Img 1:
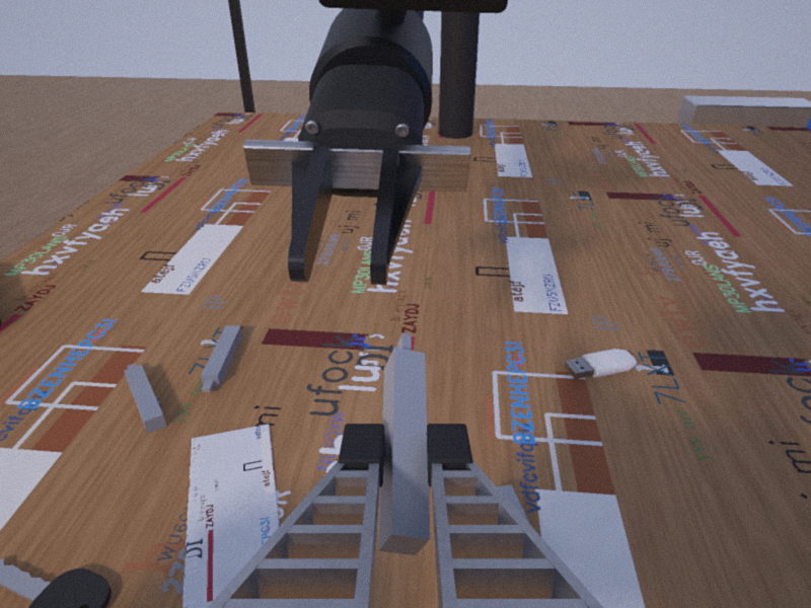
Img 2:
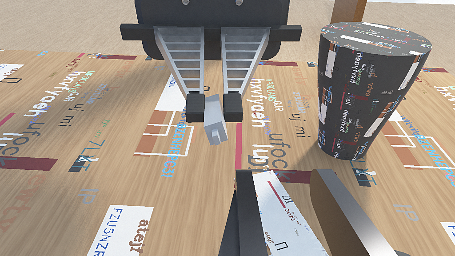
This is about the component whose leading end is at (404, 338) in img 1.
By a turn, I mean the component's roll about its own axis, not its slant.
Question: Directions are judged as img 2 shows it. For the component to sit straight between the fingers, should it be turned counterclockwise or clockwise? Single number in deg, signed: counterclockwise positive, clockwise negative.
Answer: -18.2
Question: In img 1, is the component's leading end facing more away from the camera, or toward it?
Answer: Away
